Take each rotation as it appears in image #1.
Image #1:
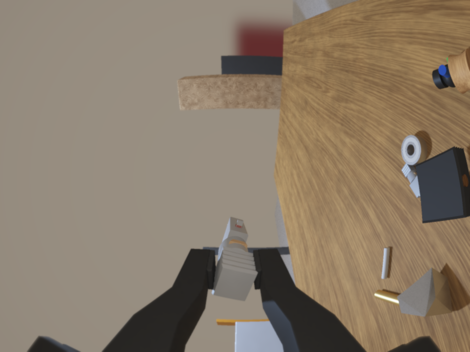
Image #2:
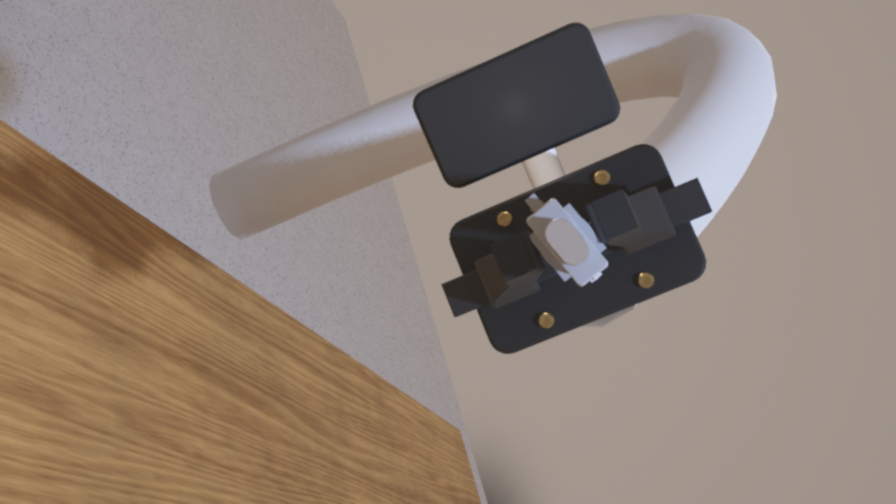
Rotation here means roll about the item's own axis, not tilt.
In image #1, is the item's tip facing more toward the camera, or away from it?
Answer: away
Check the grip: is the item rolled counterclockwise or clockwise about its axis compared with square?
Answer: clockwise
